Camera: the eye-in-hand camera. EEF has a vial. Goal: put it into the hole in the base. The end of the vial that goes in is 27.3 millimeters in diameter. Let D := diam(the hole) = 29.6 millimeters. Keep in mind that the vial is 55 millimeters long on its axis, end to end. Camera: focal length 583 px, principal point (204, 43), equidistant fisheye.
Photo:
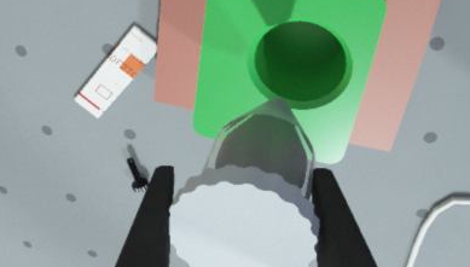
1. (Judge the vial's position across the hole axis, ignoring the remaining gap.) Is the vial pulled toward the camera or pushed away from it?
pushed

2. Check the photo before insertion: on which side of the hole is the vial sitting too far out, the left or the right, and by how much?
The left, 4 mm

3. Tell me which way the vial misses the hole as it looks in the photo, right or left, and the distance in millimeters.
Left, 4 millimeters

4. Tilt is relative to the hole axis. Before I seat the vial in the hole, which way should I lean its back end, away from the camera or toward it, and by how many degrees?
Away from the camera, by 2 degrees.

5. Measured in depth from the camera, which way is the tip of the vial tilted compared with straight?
Away from the camera
